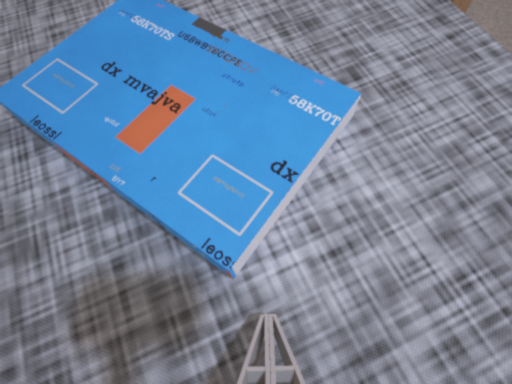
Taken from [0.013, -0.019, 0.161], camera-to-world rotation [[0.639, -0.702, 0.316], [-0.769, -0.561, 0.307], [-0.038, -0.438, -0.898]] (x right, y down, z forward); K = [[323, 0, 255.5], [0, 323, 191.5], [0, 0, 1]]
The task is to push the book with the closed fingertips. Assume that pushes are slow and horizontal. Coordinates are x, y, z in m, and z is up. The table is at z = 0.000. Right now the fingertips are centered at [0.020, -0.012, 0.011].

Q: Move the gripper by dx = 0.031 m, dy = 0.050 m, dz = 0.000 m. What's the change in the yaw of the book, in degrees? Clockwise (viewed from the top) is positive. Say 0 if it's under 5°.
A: 0
